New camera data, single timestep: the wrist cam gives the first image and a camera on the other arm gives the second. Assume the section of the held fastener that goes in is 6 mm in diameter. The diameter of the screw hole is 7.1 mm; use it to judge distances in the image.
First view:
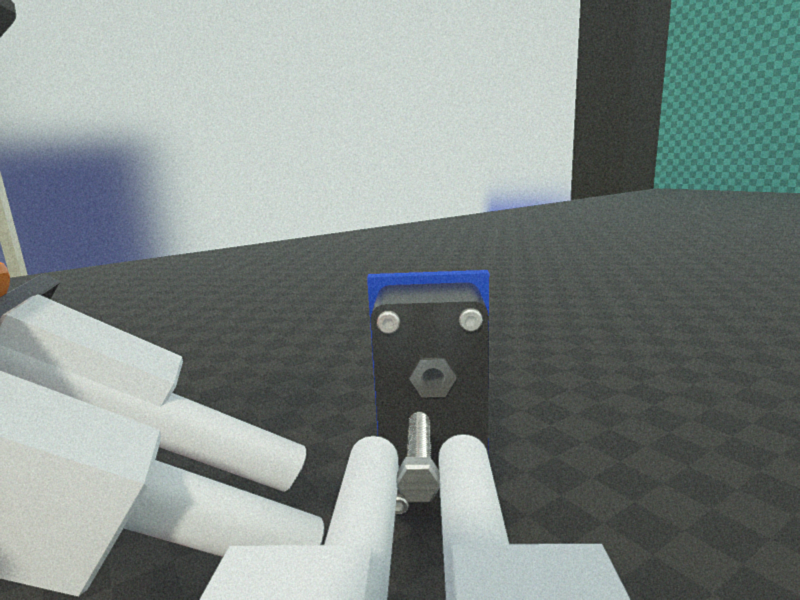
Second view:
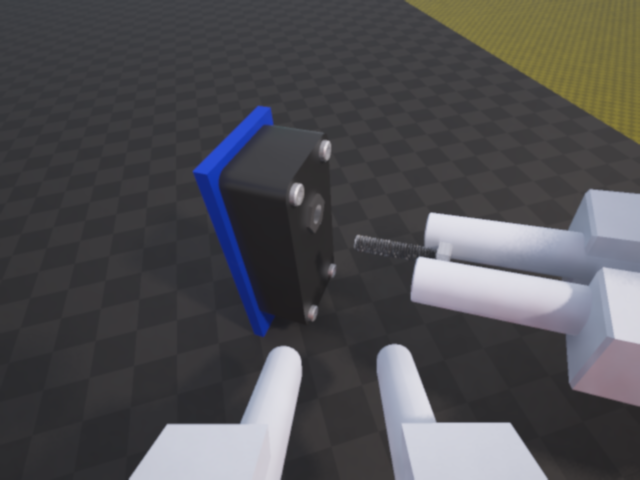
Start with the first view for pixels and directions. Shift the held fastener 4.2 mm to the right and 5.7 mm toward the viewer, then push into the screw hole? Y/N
No. Tilt the held fastener's tail end 4° away from the viewer, pivoting on its tip. Then make that move, and slide it straight in.
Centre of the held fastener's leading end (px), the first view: (419, 421)
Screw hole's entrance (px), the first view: (432, 378)
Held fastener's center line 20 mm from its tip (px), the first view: (418, 457)
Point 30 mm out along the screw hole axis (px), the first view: (435, 429)
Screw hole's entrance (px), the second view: (317, 214)
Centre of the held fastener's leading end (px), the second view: (356, 242)
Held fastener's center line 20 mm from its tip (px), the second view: (413, 253)
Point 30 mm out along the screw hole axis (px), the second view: (399, 231)
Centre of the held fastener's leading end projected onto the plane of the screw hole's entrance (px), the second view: (314, 233)
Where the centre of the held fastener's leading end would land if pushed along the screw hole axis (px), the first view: (419, 395)

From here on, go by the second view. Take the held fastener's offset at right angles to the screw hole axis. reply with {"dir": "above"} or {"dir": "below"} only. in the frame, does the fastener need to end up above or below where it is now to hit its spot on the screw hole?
{"dir": "above"}

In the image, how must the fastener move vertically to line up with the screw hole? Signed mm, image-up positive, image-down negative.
+7.0 mm
